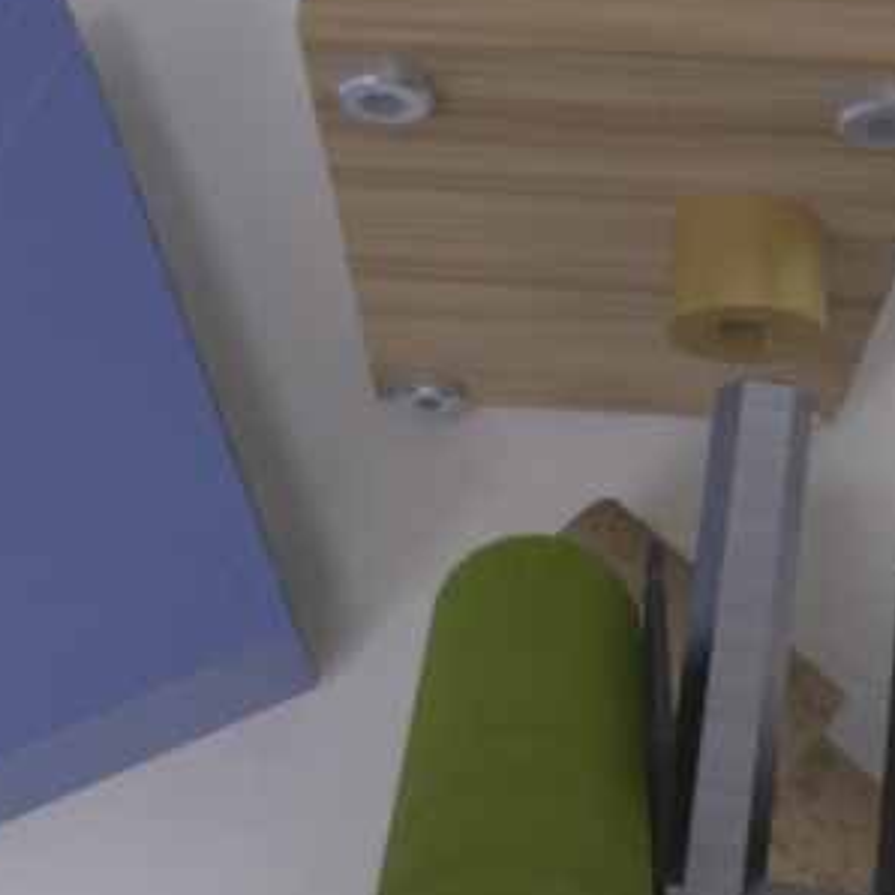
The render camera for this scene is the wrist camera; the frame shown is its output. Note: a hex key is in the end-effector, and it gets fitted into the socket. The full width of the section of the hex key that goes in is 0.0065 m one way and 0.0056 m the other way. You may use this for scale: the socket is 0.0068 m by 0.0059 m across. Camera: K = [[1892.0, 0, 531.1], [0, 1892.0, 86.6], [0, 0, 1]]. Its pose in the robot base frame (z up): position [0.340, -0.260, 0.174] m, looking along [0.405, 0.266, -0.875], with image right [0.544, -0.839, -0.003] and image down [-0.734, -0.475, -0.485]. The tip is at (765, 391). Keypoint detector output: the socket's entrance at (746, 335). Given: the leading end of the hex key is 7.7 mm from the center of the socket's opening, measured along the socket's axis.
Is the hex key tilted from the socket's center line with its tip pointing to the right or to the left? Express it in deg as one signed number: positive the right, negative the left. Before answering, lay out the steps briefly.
Tip at (765, 391)
30 mm back along its center line: (711, 871)
If it were straight, that would be at (766, 877)
The difference has a component of 55.6 px to the left
At about 17.11 px/mm, that's 55.6 / 17.11 = 3.2 mm
Its rear end leans asin(3.2 / 30) = 6° that way, so its tip points to the right
Answer: 6
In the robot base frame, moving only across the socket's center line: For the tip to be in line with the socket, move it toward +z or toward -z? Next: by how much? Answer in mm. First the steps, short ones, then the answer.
Move to the right ≈ -1.4 mm, along [0.49, -0.86, 0.10]
Move further from the camera ≈ 9.4 mm, along [0.05, -0.09, -0.99]
z: -1.4 × 0.1 + 9.4 × -0.99 = -9.4 mm
Answer: -z, 9.4 mm
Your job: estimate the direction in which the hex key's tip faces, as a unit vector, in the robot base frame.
[0.92, 0.40, 0.01]
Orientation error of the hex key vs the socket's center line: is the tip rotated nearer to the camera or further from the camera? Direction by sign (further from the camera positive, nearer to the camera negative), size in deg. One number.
0
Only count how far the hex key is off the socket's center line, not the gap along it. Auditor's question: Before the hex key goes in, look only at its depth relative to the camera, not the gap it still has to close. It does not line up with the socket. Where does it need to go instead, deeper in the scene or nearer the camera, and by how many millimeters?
Deeper in the scene, 9.4 mm
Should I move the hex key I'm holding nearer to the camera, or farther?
I should move it farther.
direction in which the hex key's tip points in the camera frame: [0.16, -0.87, 0.47]
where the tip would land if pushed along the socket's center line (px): (765, 284)
